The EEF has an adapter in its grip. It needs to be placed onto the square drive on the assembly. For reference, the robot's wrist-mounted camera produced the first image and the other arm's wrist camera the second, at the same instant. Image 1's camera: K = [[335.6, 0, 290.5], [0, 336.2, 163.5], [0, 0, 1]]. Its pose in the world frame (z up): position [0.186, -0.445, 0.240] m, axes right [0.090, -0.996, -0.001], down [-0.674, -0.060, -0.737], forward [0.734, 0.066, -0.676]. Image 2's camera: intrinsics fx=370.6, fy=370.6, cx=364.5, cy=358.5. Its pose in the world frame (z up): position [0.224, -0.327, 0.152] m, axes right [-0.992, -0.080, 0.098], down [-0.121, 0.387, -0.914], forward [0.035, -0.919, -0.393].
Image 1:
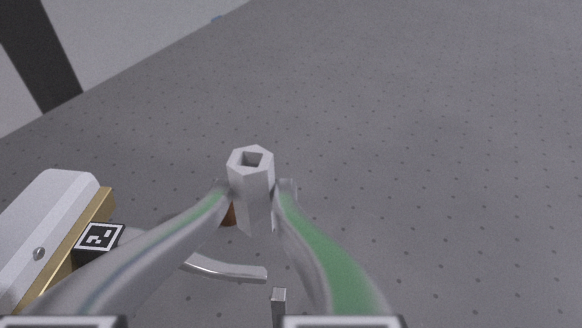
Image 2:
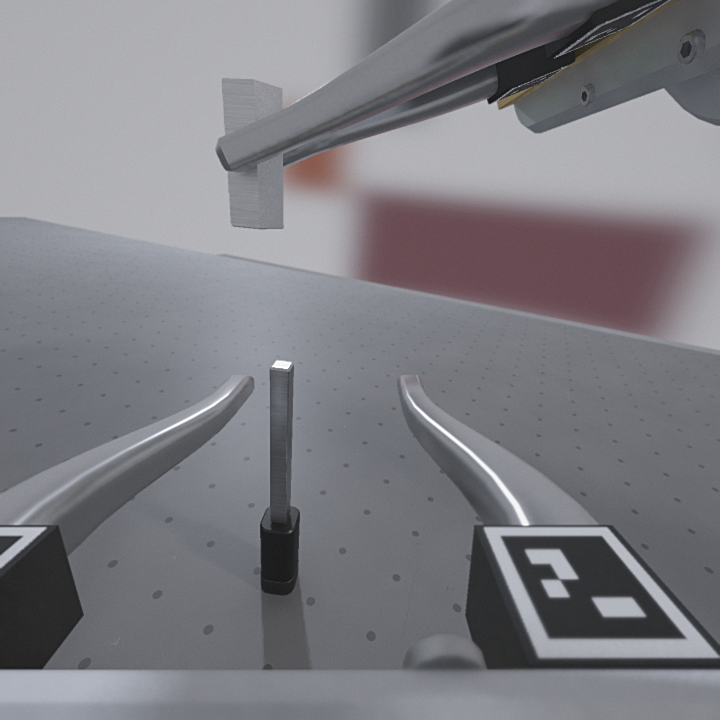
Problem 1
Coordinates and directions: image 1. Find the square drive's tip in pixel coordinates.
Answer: x=278, y=293
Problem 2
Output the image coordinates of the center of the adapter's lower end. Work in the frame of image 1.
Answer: x=257, y=222
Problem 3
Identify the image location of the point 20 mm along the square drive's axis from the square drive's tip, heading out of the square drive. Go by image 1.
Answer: x=277, y=268
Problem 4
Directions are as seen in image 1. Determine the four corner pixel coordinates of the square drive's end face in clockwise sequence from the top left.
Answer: x=273, y=286, x=285, y=287, x=283, y=299, x=271, y=298
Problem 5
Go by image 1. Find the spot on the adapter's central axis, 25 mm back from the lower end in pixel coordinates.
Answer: x=251, y=171
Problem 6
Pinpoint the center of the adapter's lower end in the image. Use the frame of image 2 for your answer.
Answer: x=257, y=226
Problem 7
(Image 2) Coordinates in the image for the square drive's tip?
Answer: x=282, y=364
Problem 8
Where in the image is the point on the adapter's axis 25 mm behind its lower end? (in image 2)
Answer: x=252, y=112
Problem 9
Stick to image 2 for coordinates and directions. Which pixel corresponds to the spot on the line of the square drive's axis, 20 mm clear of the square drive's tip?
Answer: x=282, y=304
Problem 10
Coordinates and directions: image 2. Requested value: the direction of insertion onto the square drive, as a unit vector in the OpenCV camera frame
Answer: [-0.10, 0.91, 0.39]
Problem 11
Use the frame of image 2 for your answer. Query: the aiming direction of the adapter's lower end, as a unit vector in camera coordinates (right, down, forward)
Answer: [-0.08, 0.91, 0.40]
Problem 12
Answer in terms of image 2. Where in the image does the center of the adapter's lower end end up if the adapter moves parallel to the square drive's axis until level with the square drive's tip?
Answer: x=259, y=371
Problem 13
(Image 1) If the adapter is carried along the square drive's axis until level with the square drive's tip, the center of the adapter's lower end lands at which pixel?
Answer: x=264, y=280
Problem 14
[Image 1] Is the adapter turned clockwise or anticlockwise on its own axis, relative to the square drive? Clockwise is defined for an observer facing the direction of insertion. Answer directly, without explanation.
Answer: Clockwise
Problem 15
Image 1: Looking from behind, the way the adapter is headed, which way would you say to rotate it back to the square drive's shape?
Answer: Counterclockwise.
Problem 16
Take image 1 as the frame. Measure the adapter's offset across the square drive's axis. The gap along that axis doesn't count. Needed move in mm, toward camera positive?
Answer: 6 mm
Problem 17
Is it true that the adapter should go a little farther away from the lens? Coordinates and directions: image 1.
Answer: No
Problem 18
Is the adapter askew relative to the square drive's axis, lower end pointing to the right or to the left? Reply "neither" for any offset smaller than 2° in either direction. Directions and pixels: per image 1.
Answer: neither
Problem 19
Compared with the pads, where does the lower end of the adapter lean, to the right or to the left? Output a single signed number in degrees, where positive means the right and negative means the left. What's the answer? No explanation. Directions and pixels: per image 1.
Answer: 1
